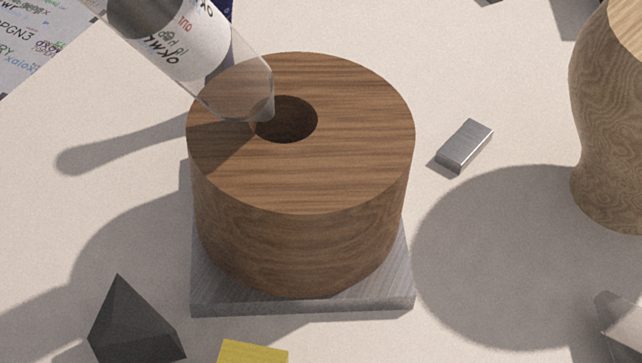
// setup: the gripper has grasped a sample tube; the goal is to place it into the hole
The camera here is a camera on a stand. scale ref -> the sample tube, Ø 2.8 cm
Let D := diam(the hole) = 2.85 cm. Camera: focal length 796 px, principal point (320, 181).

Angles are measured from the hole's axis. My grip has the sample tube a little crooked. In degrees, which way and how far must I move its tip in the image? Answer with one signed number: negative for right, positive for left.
24°
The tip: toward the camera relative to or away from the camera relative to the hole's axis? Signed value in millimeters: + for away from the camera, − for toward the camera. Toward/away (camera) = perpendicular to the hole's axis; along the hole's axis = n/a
0.7
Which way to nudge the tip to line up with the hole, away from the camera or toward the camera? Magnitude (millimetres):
0.7 mm toward
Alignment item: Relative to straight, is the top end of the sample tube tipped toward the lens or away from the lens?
The top end is tipped 21° toward the lens.
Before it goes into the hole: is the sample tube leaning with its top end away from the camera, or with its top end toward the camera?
toward
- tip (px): (266, 113)
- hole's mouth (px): (283, 118)
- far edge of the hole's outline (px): (283, 94)
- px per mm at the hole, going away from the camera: 1.7
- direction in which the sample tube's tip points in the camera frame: [0.35, 0.32, 0.88]
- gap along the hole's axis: 2.0 mm
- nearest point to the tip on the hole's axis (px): (283, 115)
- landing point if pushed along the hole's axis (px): (266, 117)
